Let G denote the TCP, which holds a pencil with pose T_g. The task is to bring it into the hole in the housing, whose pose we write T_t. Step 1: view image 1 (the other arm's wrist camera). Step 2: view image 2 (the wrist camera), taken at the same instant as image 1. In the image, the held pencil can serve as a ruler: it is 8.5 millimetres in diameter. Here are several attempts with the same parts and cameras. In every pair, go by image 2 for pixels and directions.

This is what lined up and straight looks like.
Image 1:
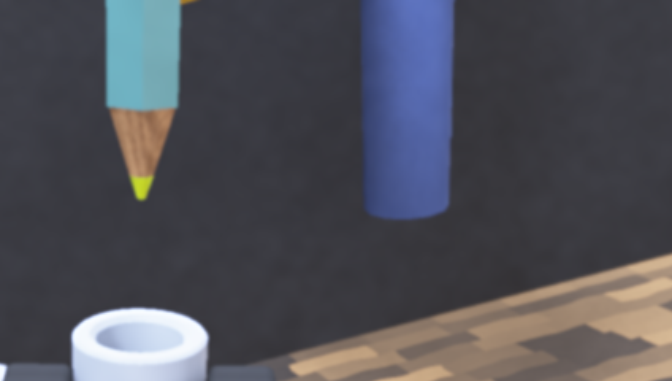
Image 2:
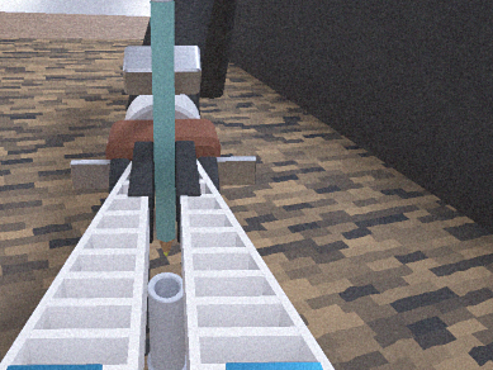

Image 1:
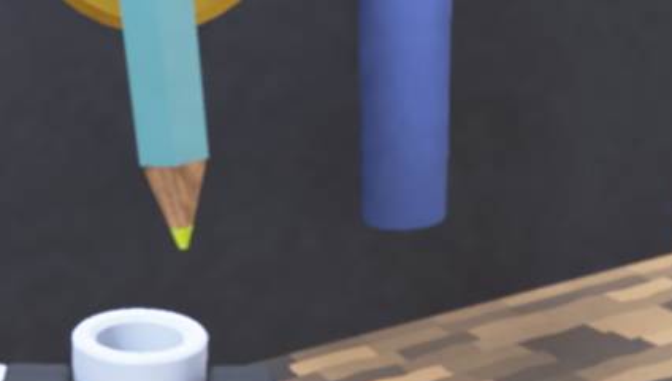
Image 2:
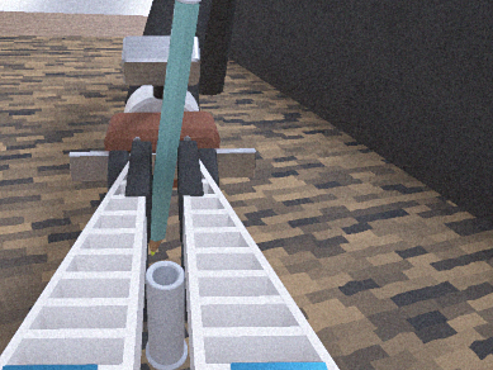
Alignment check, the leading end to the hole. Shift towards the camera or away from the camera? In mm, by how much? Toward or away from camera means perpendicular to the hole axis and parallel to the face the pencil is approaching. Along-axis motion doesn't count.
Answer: 0.1 mm away

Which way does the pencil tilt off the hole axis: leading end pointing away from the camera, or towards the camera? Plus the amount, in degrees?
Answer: 0.5 degrees away

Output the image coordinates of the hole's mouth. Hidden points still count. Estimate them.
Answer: [165, 274]

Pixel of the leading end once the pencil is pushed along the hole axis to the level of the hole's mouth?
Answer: [153, 274]

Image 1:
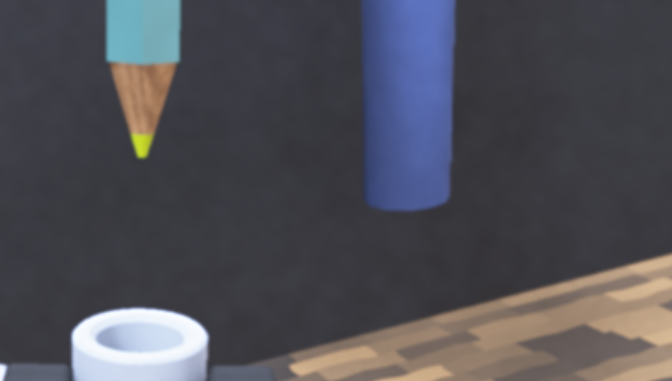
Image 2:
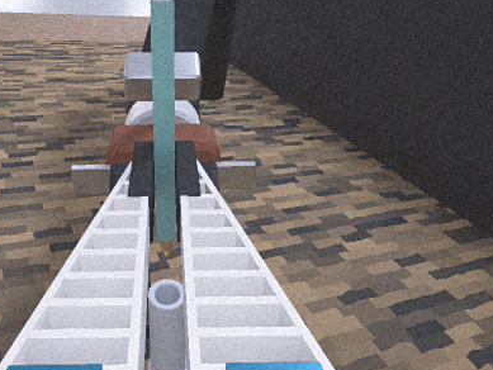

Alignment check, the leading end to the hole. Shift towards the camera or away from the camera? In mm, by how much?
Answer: 0.6 mm away

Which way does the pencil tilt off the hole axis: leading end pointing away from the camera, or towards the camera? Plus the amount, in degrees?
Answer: 0.0 degrees

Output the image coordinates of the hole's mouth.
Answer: [167, 293]

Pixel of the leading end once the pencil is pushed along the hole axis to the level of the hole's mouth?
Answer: [167, 294]
